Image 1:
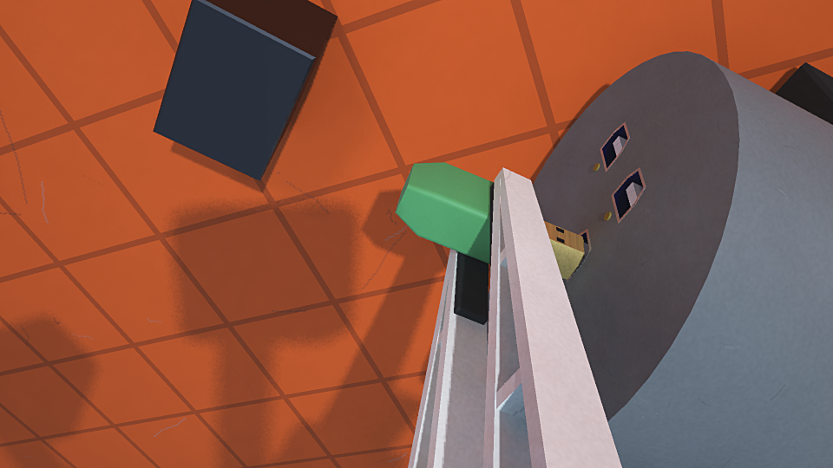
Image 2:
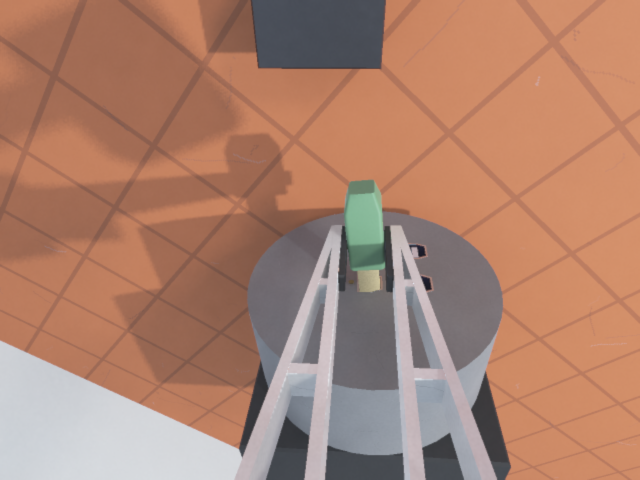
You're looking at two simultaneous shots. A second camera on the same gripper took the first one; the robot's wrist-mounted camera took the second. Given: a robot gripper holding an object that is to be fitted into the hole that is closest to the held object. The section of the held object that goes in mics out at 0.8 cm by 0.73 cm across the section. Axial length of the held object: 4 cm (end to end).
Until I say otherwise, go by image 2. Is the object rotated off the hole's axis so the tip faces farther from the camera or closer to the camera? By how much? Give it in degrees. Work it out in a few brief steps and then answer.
If it were straight, the object would be seen about 46° from end-on
It's seen about 49° from end-on
Its rear end leans 49 - 46 = 3° farther from the camera, so its tip points closer to the camera
=> Closer, 3°

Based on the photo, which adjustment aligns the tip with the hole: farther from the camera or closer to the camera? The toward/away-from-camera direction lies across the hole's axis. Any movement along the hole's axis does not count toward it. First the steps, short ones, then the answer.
Image 2: tip at (369, 284), hole at (369, 282)
Image 1: tip at (575, 256), hole at (577, 252)
Let g be the gap along the axis, d the offset away from image 2's camera, and s the offset to the right in image 2
s ≈ 0.1 mm
In image 2 it looks -0.8 mm out along the axis: 0.72 g + 0.69 d = -0.8
In image 1 it looks 1.0 mm across the axis (down is positive): -0.56 d - 0.83 s = 1.0
Solving: g = 0.7 mm, d = -1.9 mm
=> Farther
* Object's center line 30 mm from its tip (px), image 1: (448, 205)
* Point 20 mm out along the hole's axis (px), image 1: (497, 216)
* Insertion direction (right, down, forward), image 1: [0.90, 0.39, 0.19]
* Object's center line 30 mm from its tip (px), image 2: (363, 214)
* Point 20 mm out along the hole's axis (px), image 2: (370, 239)
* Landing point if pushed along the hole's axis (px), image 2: (369, 286)
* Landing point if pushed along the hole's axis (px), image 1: (578, 257)
